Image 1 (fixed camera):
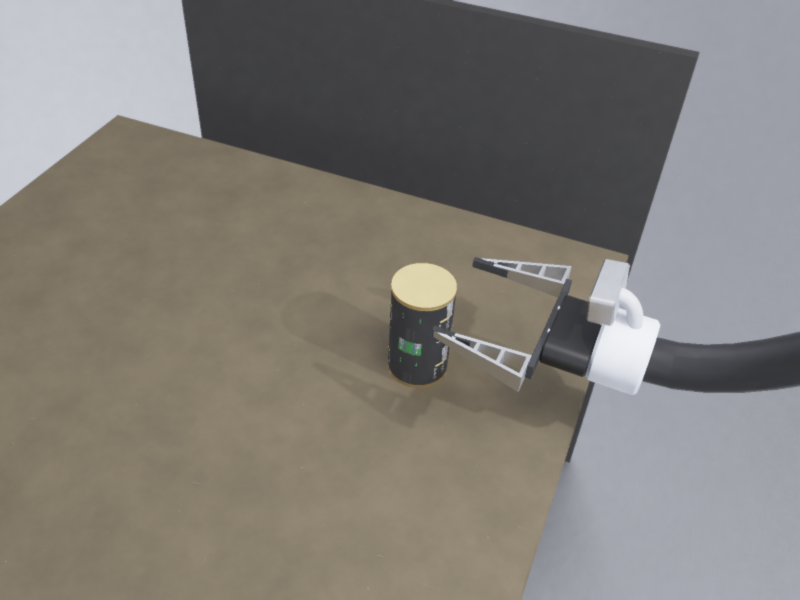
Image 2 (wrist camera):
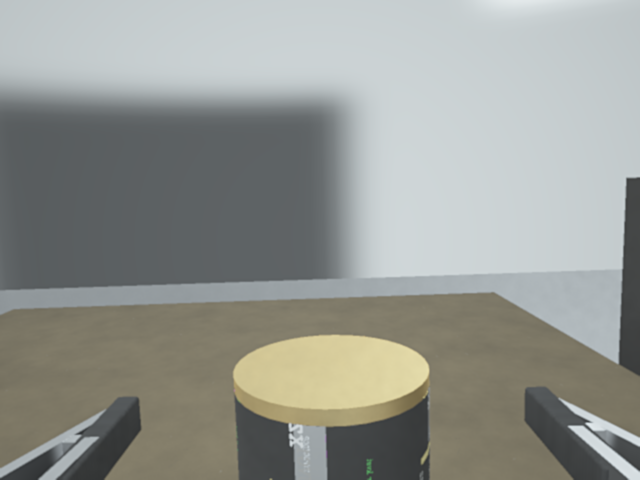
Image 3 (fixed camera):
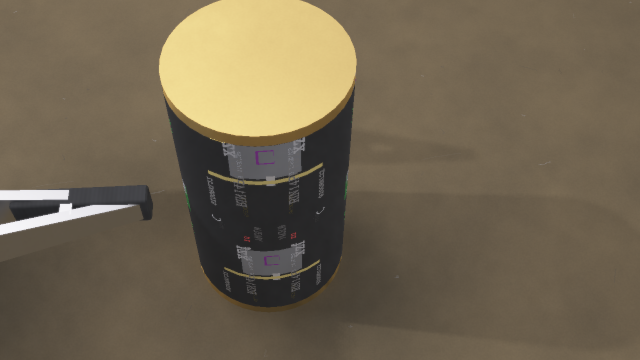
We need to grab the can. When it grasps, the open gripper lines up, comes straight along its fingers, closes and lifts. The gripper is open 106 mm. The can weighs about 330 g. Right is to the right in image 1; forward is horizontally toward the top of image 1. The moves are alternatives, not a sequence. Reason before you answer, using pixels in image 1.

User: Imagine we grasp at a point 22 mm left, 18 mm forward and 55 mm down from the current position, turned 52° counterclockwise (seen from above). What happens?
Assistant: Open fingertips: [404, 289] and [452, 353]
Their height above the table: 67 mm
Way in: clear.
The fingers overlap it by 24 mm from their tips.
Width at the pads: 62 mm
Once gripped, the pads press on it about 20° from head-on.
Weight: about 330 g
Center of mass: [420, 327]
The pads can hold that.
Answer: It's held firmly, and lifts cleanly.

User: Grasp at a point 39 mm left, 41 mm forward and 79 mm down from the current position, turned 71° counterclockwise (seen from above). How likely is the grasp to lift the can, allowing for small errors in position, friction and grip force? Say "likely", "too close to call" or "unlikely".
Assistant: Open fingertips: [377, 296] and [447, 345]
Their height above the table: 43 mm
Way in: a finger hits the can at [449, 341].
Answer: unlikely
